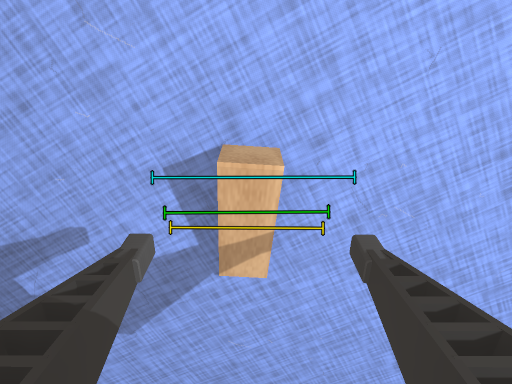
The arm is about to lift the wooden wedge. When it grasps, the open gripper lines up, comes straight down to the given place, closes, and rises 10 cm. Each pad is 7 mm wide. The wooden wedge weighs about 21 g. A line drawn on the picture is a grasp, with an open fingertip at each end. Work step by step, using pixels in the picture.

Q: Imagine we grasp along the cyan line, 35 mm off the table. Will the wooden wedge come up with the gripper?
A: Open fingertips: (152, 177) and (354, 177)
Way in: clear.
Between the pads: nothing. They close 8 mm short of it.
Answer: No
